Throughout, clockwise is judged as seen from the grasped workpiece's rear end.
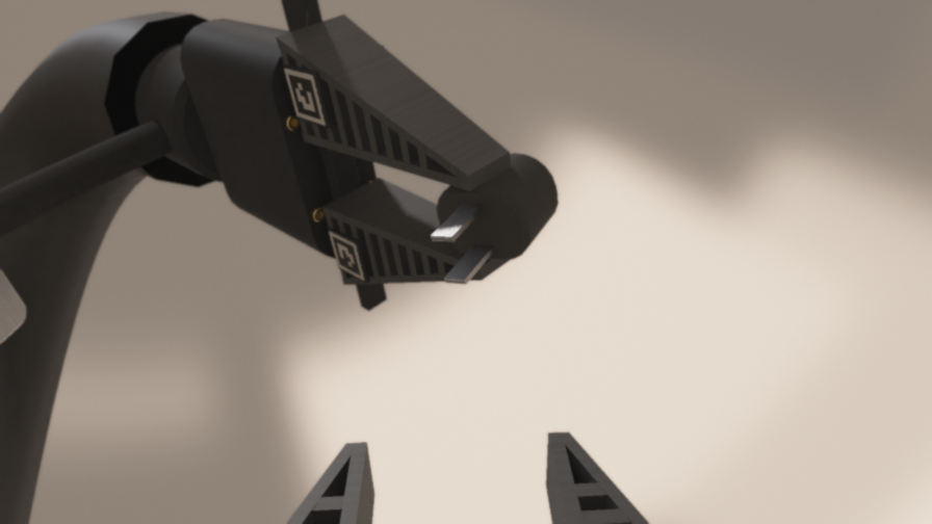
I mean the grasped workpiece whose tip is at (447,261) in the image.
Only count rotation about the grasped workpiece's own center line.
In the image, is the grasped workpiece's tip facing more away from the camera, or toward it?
Toward

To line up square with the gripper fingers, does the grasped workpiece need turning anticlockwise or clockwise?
Anticlockwise
